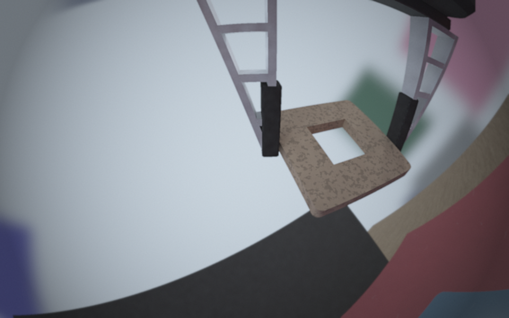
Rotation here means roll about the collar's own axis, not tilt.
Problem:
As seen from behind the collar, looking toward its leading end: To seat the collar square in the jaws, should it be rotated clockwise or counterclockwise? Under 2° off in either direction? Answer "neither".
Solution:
Clockwise
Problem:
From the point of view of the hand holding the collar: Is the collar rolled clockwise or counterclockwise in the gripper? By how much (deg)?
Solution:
Counterclockwise, 15°
